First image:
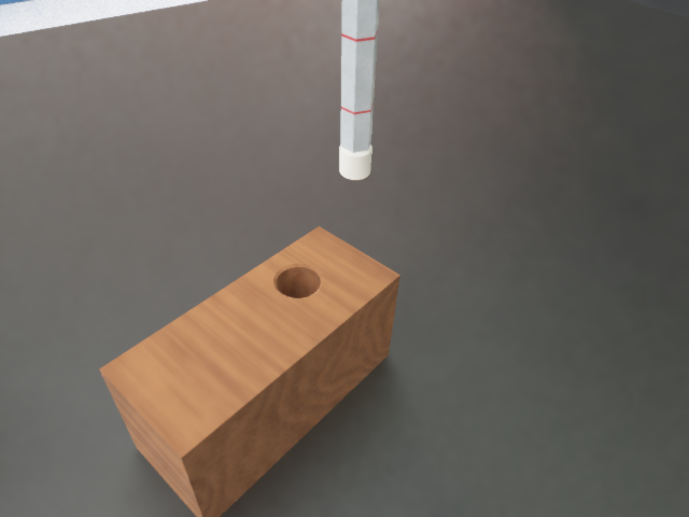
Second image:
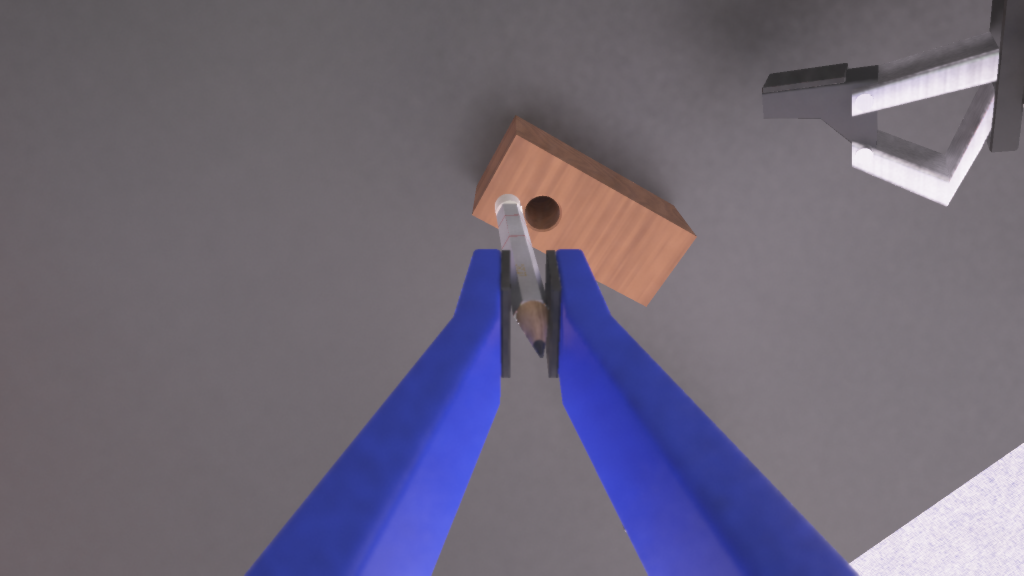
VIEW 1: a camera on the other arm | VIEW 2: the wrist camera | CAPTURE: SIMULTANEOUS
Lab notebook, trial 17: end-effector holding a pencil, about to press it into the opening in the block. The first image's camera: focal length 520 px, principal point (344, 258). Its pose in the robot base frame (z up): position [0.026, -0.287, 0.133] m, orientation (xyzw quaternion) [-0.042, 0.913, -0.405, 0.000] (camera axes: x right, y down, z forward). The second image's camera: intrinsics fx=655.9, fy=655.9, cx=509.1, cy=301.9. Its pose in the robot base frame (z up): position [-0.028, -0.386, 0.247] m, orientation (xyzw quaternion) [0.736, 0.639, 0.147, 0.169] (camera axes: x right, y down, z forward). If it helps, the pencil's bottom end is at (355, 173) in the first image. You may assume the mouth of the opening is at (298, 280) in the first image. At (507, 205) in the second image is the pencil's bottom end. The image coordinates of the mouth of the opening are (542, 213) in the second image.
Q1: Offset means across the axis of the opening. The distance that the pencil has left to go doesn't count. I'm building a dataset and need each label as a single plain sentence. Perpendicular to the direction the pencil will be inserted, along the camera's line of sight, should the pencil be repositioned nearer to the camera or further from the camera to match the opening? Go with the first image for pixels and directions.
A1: It should be repositioned nearer to the camera.
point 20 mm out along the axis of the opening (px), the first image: (296, 221)
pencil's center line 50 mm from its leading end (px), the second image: (523, 274)
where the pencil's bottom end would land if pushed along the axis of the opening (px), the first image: (350, 259)
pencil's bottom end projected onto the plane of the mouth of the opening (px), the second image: (507, 179)
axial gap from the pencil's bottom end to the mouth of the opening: 28.3 mm
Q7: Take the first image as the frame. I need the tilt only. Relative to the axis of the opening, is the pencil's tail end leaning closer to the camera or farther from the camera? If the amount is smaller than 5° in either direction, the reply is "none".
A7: none
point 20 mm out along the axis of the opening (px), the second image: (545, 233)
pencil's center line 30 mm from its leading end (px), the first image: (359, 53)
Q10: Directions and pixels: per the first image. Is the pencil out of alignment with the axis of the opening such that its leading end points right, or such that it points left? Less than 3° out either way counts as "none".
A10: none
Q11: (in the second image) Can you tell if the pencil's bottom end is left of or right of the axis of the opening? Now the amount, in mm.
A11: left, 10.6 mm
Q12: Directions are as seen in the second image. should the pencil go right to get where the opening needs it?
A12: yes
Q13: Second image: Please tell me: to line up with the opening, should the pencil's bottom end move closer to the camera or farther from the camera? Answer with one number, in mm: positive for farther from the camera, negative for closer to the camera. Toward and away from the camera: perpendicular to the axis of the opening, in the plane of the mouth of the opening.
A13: 12.6
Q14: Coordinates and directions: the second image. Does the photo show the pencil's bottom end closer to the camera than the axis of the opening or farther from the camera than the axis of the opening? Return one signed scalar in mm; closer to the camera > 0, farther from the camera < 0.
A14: 12.6
